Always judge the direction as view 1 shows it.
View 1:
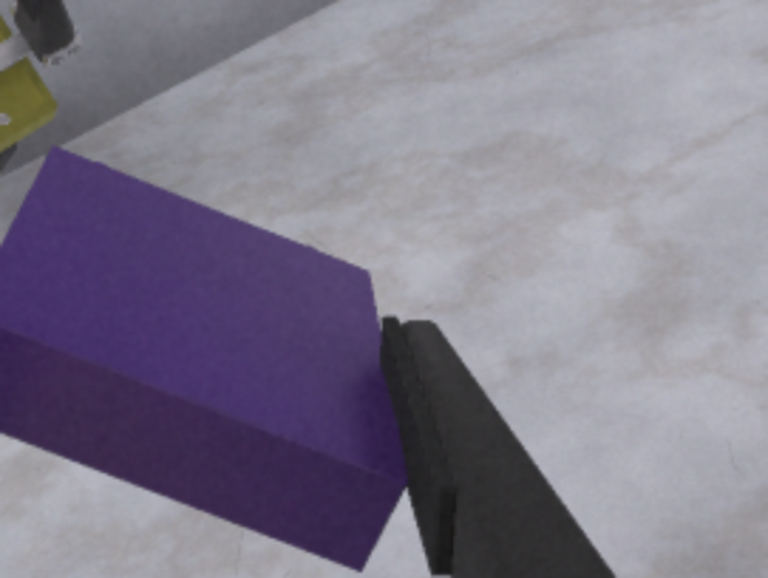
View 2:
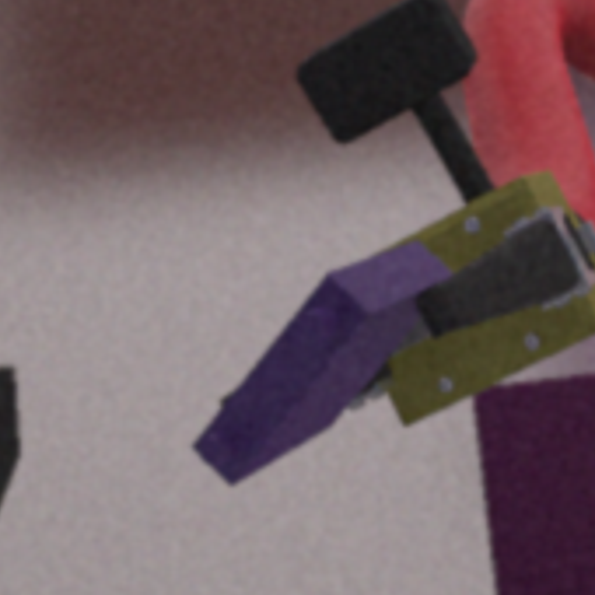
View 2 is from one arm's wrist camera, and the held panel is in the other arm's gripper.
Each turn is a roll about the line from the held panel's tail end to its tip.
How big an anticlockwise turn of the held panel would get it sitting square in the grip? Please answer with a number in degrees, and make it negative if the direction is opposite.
22
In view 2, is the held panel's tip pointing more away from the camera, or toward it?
toward
